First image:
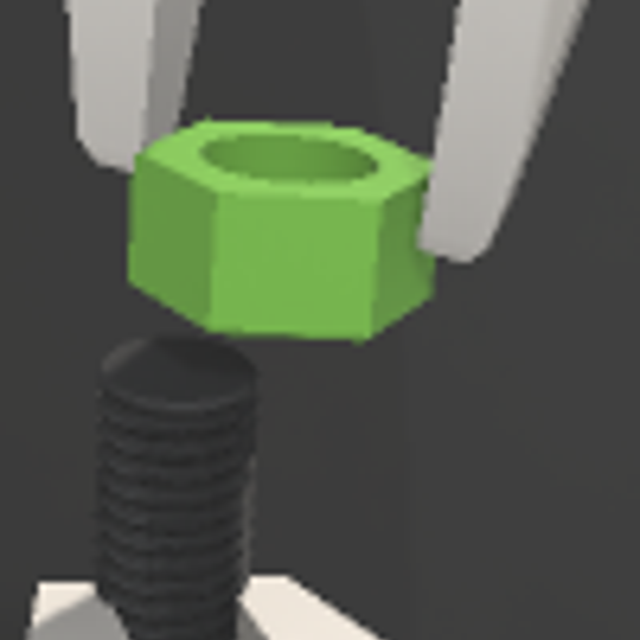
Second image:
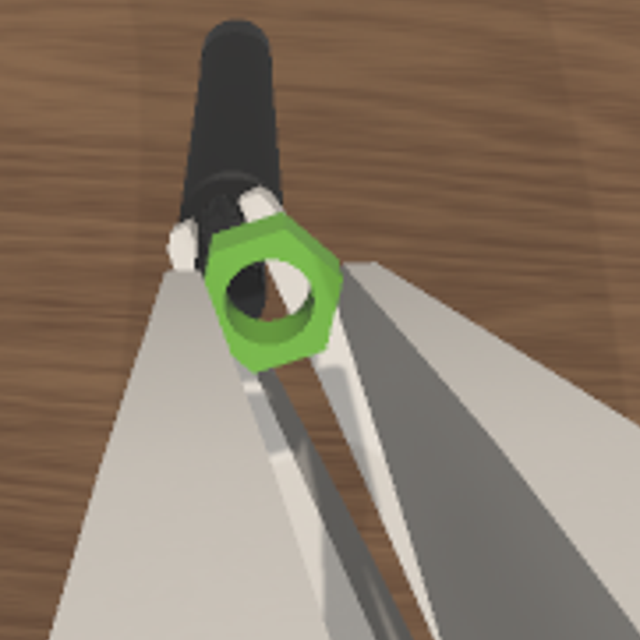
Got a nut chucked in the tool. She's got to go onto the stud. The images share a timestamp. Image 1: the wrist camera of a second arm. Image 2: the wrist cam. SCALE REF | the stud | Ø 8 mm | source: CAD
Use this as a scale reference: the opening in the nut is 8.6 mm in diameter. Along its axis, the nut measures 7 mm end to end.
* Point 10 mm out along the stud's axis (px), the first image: (183,173)
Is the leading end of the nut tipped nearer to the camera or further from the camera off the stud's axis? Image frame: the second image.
Further
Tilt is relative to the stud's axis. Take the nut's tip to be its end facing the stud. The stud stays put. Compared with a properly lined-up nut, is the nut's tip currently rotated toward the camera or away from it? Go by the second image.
The tip is rotated 6° away from the camera.
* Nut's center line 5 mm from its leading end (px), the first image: (287,194)
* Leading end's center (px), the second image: (267,280)
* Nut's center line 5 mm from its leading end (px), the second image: (268,296)
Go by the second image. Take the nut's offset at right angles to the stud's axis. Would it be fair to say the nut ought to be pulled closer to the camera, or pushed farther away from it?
pushed
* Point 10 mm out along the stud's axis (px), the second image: (227,342)
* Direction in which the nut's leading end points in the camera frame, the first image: [0.00, 0.92, 0.39]
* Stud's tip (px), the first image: (178,368)
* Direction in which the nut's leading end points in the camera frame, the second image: [0.12, -0.25, 0.96]
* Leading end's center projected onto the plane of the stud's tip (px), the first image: (277,351)
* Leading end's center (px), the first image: (279,293)
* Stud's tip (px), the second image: (228,299)
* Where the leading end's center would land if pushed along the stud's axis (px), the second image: (267,268)
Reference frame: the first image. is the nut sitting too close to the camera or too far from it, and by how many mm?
too far from the camera, 2 mm
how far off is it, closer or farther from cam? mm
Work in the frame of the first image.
farther, 2 mm
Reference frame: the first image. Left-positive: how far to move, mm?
5 mm
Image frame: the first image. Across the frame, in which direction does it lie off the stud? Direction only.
right
